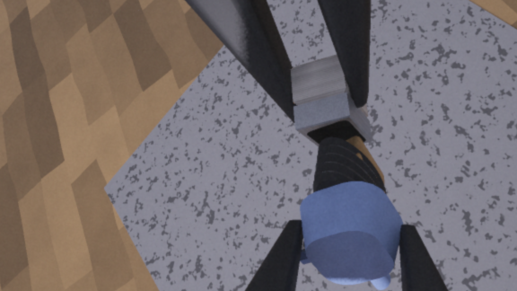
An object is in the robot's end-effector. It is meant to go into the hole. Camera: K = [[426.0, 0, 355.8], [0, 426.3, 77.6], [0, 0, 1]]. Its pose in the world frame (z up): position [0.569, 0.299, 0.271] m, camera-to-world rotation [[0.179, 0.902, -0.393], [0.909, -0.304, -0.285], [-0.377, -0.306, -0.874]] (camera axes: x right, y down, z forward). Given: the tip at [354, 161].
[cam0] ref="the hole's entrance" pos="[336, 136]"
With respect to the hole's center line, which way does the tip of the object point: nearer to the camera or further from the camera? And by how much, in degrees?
28 deg further

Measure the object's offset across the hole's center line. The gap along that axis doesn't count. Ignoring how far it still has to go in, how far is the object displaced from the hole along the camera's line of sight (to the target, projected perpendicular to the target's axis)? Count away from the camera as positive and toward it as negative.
+9.4 mm

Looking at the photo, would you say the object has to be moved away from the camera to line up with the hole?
No

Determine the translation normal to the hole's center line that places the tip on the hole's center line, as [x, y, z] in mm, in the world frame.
[-1.0, -0.9, 10.4]

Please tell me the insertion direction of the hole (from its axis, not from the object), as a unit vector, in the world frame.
[-1.00, 0.00, -0.10]

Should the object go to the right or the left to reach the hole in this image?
The left

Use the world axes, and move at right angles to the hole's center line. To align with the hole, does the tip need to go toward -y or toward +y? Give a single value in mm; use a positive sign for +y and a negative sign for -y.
-0.9

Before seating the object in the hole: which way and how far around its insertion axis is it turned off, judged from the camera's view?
counterclockwise 7°

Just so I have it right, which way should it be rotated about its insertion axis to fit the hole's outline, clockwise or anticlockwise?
Clockwise

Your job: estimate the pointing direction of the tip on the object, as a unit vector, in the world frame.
[-0.82, -0.04, -0.56]

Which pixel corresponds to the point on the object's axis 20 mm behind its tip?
[352, 208]

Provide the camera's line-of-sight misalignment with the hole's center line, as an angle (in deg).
69

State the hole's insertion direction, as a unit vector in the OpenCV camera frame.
[-0.14, -0.87, 0.48]

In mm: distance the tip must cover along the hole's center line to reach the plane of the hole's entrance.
6.6 mm

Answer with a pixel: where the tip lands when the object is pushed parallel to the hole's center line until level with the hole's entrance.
[351, 144]

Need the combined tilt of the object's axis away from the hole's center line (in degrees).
29
